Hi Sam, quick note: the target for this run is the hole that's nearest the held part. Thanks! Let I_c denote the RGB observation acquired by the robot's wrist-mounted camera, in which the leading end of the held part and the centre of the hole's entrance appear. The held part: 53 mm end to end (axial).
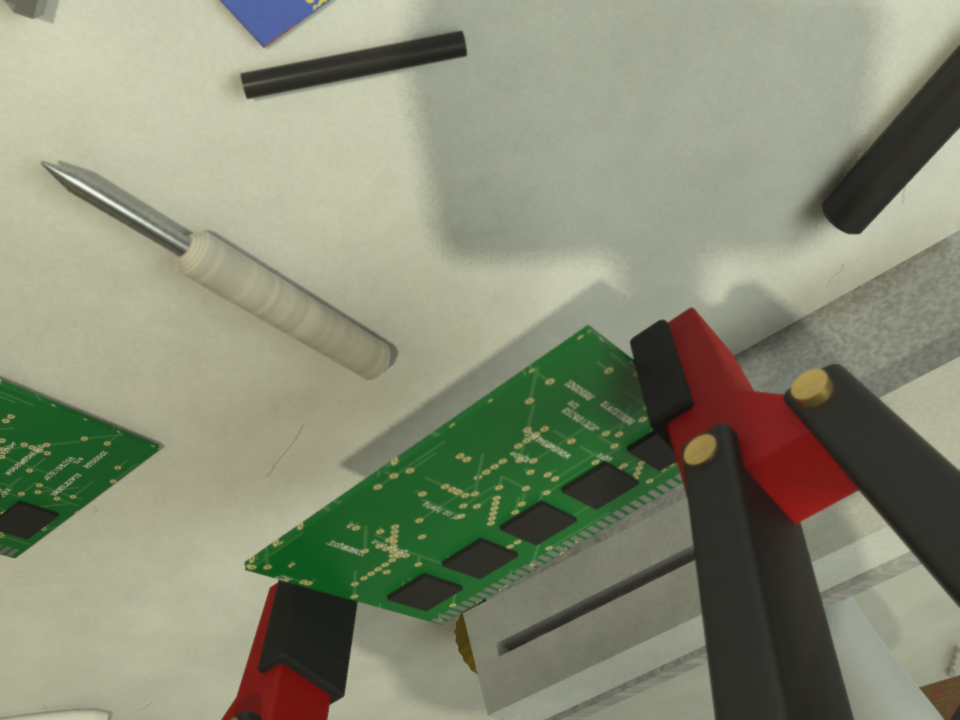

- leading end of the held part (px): (579, 539)
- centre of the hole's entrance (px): (638, 580)
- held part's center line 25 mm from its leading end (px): (505, 505)
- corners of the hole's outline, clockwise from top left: (495, 643), (791, 495), (798, 509), (499, 656)
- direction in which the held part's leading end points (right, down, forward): [0.60, 0.38, 0.70]

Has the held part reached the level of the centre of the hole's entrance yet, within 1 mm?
no
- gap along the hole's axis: 29 mm
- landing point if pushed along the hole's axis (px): (639, 579)
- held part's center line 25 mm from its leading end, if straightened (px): (516, 496)

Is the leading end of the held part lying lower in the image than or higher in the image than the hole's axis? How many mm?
0 mm

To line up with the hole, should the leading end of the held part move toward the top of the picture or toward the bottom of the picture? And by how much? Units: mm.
0 mm

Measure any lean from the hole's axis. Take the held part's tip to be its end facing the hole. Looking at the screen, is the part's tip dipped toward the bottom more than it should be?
No

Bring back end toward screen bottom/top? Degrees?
Toward screen top, 3°

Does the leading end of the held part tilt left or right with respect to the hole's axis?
right

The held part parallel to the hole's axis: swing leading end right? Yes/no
no

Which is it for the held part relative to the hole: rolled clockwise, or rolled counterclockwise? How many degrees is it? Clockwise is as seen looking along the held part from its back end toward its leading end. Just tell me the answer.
0 degrees
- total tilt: 6 degrees
